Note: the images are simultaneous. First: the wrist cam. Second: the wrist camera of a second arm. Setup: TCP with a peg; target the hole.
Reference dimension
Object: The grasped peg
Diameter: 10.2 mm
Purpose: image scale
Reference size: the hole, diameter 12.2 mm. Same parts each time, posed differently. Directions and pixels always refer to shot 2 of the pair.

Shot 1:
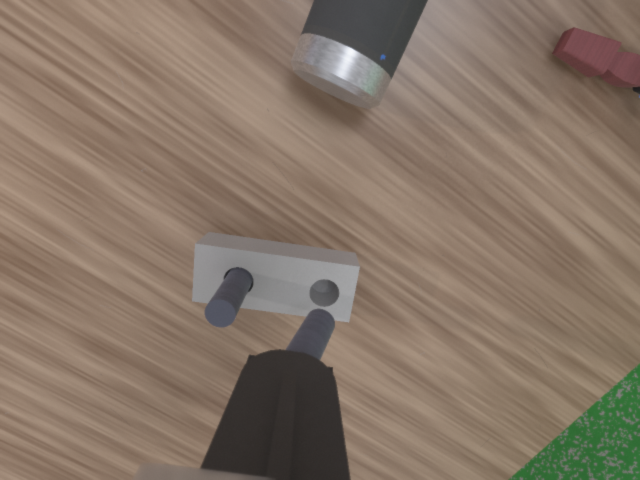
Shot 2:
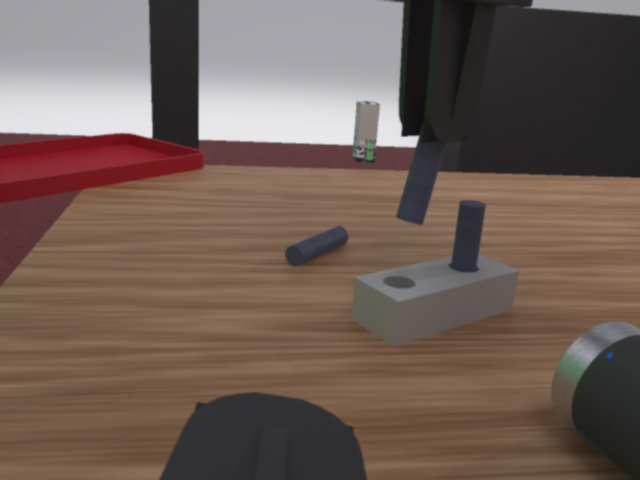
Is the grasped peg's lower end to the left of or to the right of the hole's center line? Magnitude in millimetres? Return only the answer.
right, 1.2 mm

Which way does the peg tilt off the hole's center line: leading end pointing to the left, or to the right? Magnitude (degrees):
left, 10°

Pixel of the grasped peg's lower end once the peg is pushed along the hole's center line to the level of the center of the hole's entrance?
[402, 281]

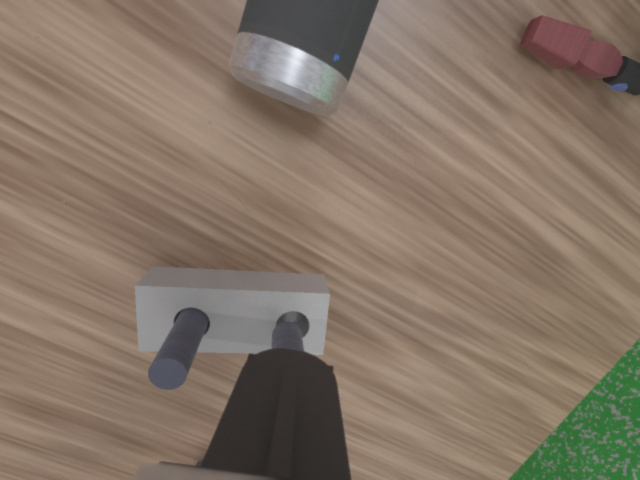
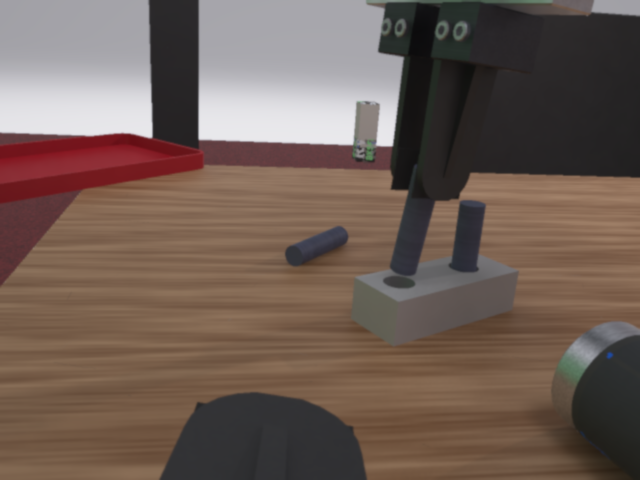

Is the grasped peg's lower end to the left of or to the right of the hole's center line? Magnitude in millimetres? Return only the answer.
right, 0.9 mm

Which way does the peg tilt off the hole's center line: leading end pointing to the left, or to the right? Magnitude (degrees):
left, 7°

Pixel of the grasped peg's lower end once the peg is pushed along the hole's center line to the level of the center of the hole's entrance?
[401, 280]

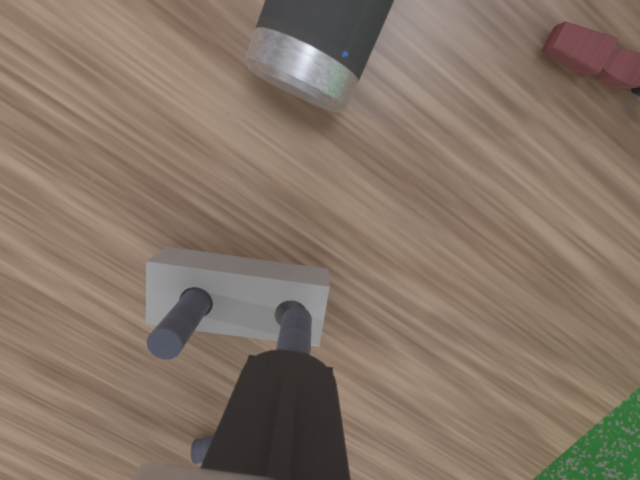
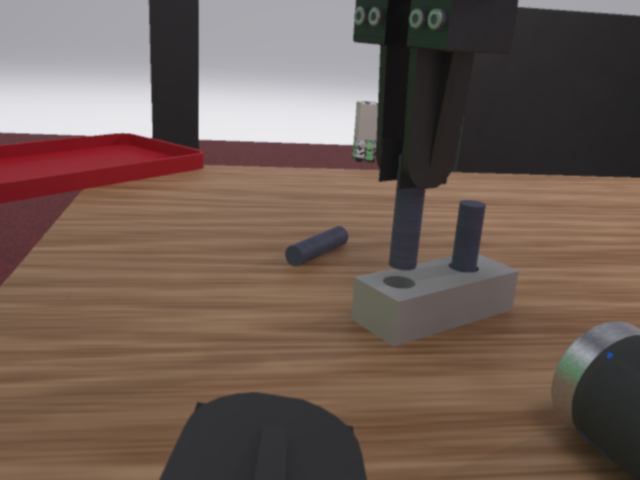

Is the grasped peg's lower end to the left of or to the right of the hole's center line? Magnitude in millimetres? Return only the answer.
right, 0.5 mm

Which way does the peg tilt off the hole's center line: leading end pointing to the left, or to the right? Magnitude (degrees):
0°

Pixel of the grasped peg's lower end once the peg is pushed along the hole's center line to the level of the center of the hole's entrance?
[400, 286]

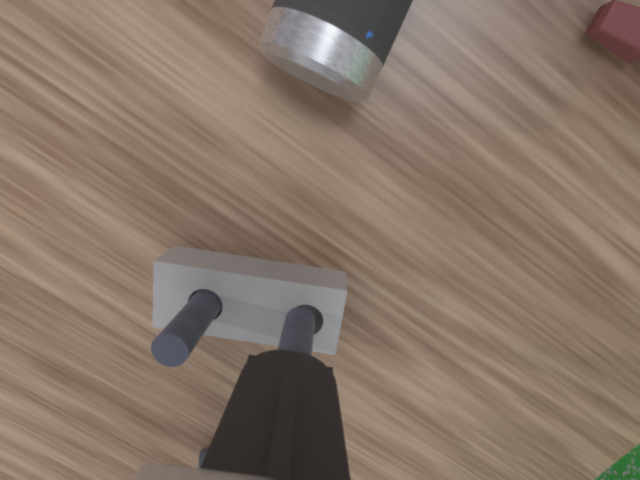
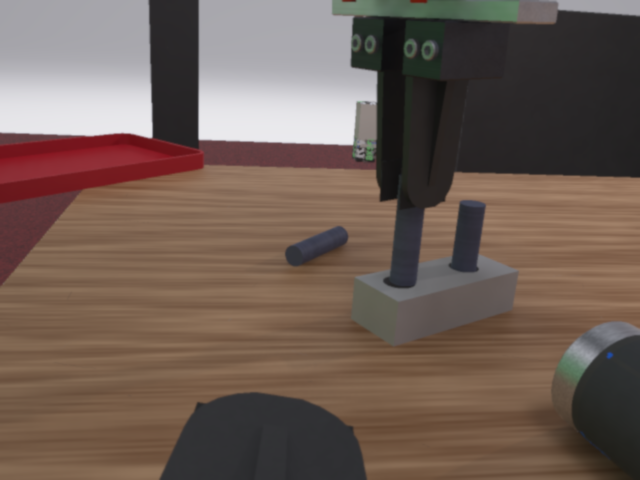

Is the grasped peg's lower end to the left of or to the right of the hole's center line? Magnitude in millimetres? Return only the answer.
right, 1.4 mm

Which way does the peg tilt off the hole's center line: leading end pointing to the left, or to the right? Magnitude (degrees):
0°

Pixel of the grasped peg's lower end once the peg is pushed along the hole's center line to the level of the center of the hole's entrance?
[402, 281]

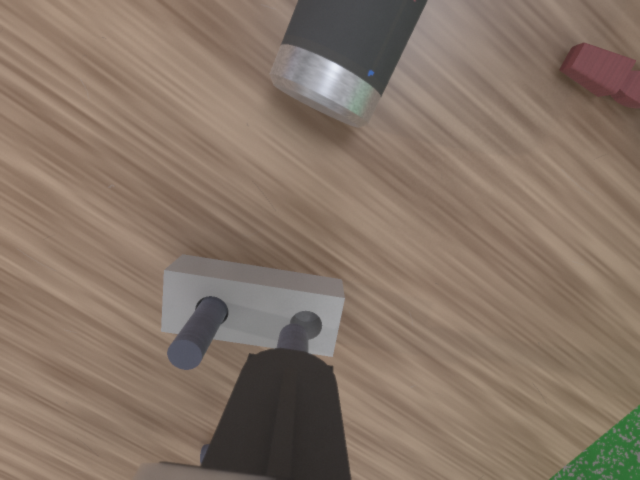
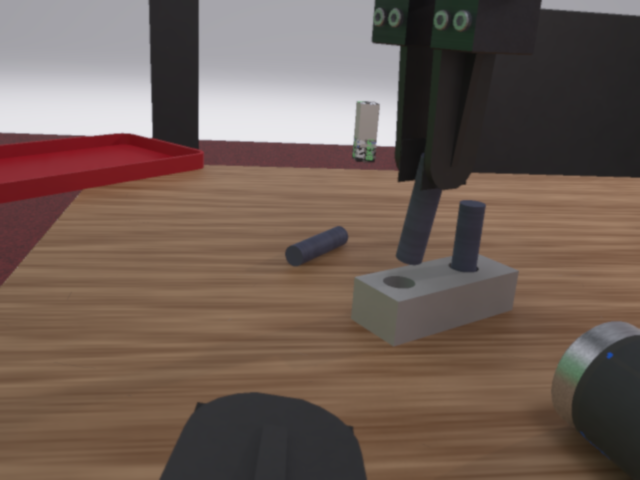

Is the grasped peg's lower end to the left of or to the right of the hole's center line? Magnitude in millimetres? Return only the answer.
right, 2.6 mm

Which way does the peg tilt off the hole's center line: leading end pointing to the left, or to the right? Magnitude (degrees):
left, 8°

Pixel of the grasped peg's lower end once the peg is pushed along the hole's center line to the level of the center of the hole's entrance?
[406, 280]
